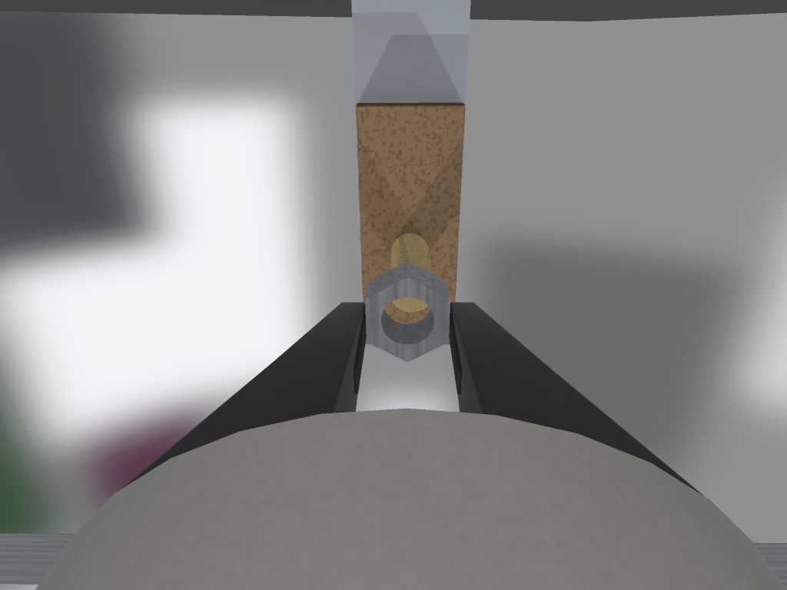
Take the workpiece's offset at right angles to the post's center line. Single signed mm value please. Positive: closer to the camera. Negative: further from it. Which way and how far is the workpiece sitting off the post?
2

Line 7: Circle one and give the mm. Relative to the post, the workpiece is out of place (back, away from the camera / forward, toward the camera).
Forward, toward the camera, 2 mm

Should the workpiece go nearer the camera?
No

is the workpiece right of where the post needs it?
no

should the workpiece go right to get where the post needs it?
yes

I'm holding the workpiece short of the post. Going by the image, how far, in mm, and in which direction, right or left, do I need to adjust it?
1 mm, right
